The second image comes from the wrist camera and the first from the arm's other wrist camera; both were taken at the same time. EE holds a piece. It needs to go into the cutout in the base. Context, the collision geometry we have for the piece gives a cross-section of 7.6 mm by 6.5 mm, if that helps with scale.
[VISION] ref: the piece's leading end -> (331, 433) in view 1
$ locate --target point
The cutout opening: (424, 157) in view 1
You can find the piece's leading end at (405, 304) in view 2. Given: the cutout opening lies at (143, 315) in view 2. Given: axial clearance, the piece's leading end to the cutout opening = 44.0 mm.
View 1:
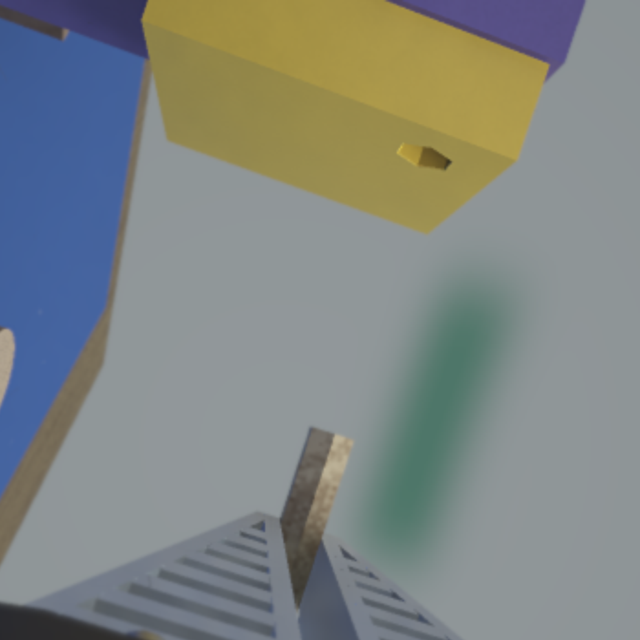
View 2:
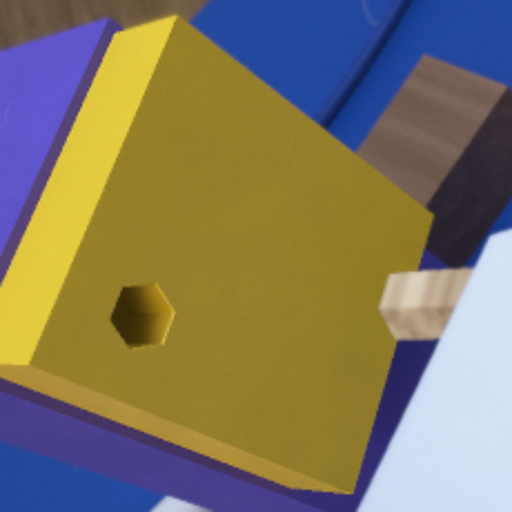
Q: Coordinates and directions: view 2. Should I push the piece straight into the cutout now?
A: Yes. It's lined up and straight, so push it straight in.
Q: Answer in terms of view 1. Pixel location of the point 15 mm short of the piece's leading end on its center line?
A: (301, 526)
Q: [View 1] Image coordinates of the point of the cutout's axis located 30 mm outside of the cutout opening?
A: (360, 346)
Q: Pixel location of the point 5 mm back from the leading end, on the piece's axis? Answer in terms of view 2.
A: (442, 303)
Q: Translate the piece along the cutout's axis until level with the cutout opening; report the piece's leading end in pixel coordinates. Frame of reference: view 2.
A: (143, 314)
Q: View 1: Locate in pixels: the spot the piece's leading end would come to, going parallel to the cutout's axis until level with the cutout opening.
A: (424, 157)
